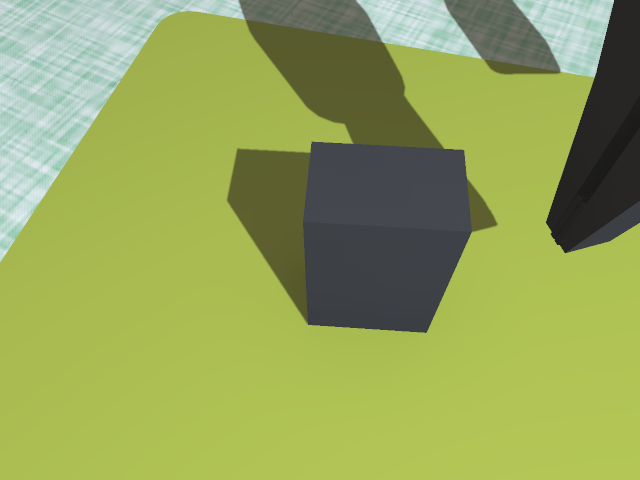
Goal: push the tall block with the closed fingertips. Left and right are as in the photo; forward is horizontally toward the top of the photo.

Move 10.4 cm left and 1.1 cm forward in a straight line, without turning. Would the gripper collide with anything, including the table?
Yes.
